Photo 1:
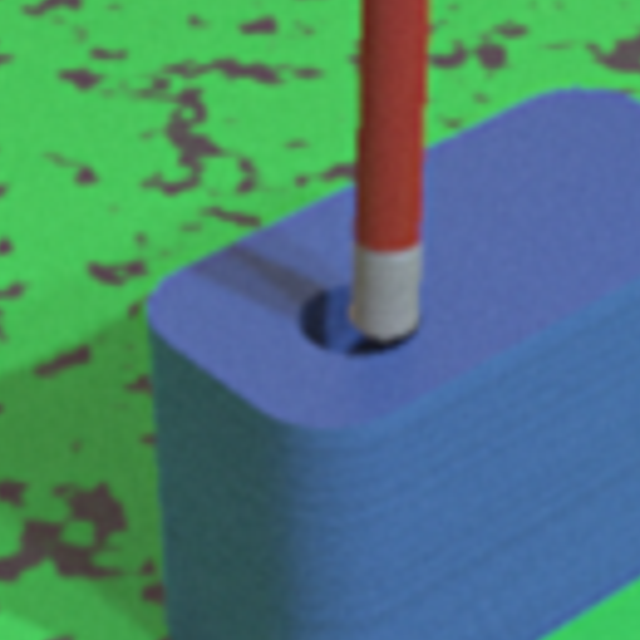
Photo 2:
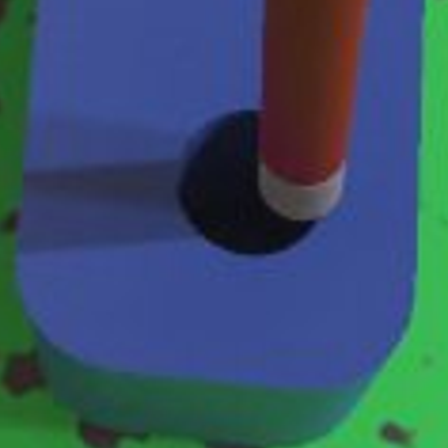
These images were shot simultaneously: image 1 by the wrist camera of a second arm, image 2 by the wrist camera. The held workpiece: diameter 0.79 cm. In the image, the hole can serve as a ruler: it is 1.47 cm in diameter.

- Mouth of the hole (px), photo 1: (358, 319)
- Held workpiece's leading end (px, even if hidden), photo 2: (300, 183)
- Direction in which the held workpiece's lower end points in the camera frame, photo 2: [0.20, 0.41, 0.89]
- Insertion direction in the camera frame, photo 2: [0.16, 0.34, 0.93]
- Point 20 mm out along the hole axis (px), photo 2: (261, 133)

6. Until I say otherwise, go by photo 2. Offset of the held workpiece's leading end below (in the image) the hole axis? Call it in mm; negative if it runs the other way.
1

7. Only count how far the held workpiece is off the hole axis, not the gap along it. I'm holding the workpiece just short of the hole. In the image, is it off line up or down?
down
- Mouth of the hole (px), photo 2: (251, 182)
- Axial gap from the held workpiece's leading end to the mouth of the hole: 2 mm
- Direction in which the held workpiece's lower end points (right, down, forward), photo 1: [-0.02, 0.85, 0.53]

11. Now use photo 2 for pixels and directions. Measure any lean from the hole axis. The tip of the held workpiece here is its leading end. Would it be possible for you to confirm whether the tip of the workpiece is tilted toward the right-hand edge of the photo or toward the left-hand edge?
It is tilted toward the right-hand edge.
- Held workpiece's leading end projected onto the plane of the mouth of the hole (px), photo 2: (299, 187)

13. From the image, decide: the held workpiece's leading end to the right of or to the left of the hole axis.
Right
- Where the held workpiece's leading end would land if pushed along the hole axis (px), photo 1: (383, 337)
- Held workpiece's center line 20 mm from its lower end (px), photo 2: (305, 117)

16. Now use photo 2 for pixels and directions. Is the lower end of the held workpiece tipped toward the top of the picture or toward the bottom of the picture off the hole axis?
Down

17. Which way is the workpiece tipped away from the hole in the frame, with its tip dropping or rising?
dropping
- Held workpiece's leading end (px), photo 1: (383, 325)
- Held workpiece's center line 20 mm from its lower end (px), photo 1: (389, 176)

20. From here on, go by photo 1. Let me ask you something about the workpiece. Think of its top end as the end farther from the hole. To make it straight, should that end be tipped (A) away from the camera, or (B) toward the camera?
B

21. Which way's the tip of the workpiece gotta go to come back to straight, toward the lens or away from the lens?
Away

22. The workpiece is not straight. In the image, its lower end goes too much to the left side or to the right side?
left

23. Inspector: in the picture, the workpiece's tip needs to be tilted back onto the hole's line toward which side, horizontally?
Right
